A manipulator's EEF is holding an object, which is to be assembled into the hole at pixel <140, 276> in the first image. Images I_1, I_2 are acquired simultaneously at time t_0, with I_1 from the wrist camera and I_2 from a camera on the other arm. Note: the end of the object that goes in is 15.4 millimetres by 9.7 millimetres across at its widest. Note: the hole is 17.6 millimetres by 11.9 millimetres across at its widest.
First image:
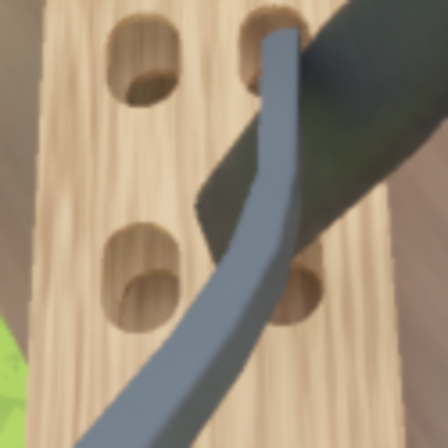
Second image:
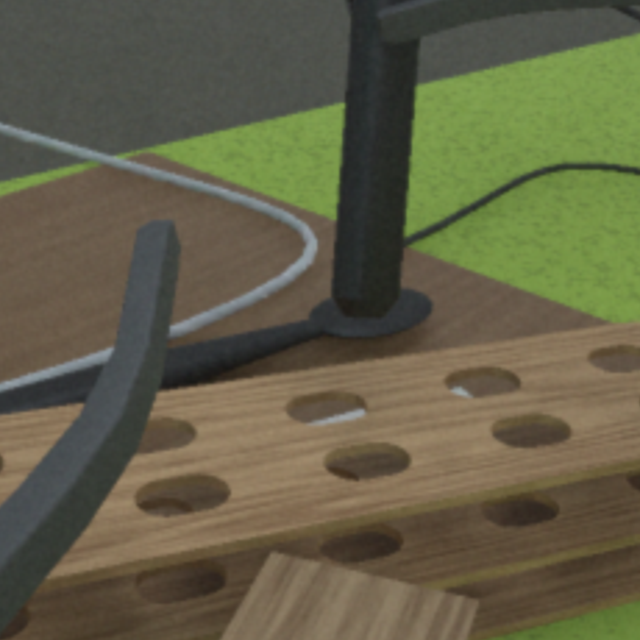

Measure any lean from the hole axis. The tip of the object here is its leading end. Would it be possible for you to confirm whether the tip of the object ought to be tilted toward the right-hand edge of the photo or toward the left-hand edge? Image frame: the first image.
It ought to be tilted toward the right-hand edge.
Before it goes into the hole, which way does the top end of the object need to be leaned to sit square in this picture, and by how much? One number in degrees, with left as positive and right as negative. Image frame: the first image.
15°
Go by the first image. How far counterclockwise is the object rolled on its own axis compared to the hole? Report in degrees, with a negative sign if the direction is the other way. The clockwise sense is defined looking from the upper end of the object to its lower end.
+21
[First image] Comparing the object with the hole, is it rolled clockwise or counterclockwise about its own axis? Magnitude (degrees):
21° counterclockwise
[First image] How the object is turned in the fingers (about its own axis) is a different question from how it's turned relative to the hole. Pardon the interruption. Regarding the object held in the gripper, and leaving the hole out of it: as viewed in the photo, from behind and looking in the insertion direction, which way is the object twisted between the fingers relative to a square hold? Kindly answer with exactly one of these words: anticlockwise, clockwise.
anticlockwise
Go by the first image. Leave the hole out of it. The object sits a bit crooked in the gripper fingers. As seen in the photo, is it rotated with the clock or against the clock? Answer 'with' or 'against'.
against
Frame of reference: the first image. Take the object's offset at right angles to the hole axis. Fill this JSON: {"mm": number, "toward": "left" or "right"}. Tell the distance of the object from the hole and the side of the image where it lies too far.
{"mm": 13.7, "toward": "right"}
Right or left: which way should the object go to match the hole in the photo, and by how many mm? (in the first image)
Left, 13.7 mm
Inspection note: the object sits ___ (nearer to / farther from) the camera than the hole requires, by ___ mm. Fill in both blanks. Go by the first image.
Nearer to, 8.1 mm
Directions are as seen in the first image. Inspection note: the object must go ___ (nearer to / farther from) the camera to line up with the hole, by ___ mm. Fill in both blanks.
Farther from, 8.1 mm
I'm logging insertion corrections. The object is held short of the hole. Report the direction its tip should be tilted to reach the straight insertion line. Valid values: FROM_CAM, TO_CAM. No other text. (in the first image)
TO_CAM
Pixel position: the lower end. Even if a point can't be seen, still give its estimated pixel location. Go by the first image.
[231, 236]
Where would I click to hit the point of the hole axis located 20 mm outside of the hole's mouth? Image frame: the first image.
[119, 223]
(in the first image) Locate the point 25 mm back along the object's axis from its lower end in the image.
[280, 183]
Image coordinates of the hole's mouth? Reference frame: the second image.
[367, 460]
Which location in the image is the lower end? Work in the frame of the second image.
[363, 316]
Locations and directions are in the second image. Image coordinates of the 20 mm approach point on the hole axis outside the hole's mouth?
[375, 370]
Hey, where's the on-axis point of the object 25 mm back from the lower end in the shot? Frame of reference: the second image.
[373, 189]
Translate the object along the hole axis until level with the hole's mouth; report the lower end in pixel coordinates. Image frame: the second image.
[355, 417]
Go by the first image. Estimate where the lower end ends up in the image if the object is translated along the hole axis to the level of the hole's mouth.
[245, 297]
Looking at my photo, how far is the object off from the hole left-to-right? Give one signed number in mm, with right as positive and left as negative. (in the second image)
-3.0 mm
